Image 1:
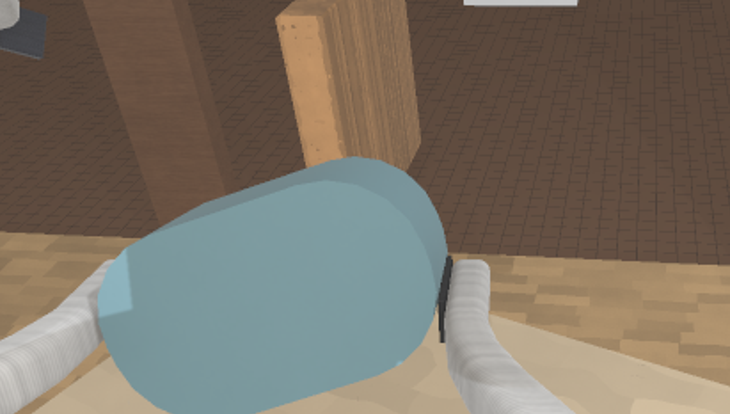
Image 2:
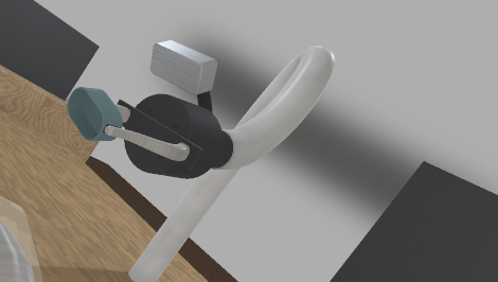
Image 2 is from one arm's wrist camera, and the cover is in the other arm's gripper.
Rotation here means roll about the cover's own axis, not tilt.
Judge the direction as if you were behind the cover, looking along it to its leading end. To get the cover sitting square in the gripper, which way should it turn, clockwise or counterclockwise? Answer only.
clockwise
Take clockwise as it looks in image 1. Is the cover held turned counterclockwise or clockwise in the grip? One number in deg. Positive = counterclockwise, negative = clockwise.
18
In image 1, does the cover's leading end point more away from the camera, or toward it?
away
